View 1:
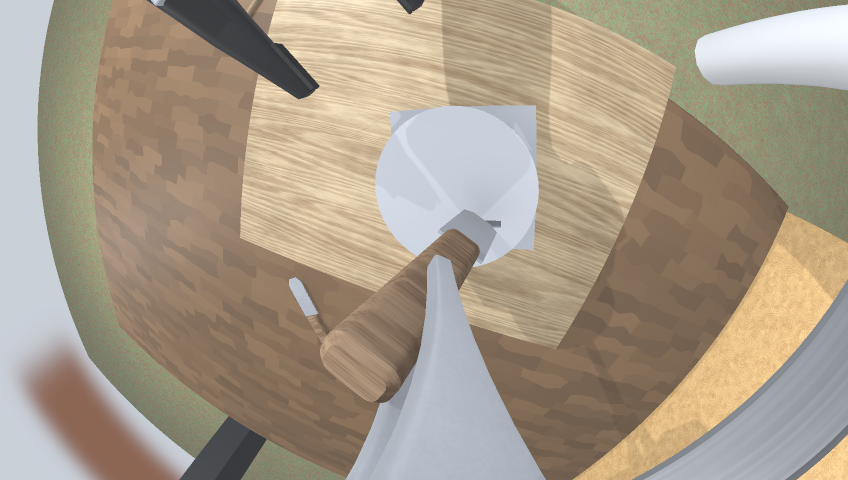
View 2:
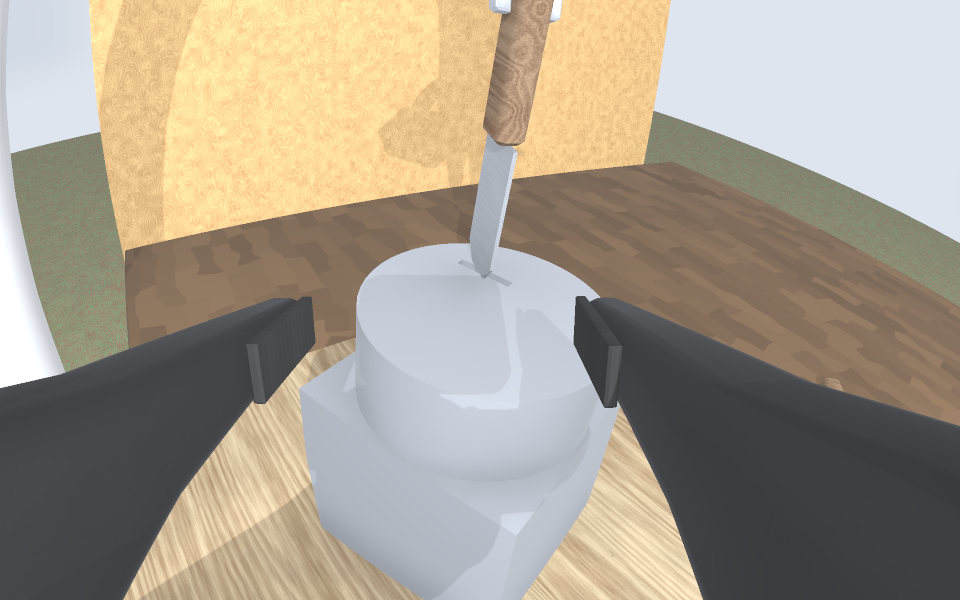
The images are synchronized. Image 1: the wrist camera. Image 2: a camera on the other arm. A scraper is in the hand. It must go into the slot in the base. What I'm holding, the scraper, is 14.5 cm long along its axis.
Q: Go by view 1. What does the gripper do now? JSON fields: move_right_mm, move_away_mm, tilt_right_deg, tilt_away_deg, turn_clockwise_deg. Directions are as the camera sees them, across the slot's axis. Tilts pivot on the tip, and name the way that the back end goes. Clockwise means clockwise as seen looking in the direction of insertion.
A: {"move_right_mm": -0.3, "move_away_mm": 3.8, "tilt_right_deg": 5, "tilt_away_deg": 4, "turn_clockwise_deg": -34}

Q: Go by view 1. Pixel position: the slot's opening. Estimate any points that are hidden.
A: (480, 223)

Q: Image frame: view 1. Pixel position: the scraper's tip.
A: (482, 219)

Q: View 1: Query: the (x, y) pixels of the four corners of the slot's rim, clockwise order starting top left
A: (459, 219), (501, 220), (501, 227), (459, 226)

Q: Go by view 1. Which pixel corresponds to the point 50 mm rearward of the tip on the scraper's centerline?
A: (464, 241)

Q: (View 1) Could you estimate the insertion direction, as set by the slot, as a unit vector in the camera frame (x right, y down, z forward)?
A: [0.26, -0.35, 0.90]

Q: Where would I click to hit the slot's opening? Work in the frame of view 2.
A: (484, 272)

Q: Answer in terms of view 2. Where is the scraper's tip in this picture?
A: (478, 269)

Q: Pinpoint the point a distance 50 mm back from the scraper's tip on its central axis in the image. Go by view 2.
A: (498, 160)

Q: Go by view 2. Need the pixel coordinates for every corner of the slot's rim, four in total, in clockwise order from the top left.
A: (457, 262), (462, 259), (512, 282), (507, 286)

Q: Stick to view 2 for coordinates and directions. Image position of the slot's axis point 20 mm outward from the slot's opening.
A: (492, 230)

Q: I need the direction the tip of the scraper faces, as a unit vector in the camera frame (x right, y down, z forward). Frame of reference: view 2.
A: [-0.15, 0.75, 0.64]

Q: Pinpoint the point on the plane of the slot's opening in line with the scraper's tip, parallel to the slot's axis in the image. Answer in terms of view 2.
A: (477, 274)

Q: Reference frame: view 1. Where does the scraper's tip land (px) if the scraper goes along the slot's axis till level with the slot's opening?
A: (482, 218)

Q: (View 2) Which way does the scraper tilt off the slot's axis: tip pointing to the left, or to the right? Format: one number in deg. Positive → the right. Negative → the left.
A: -1
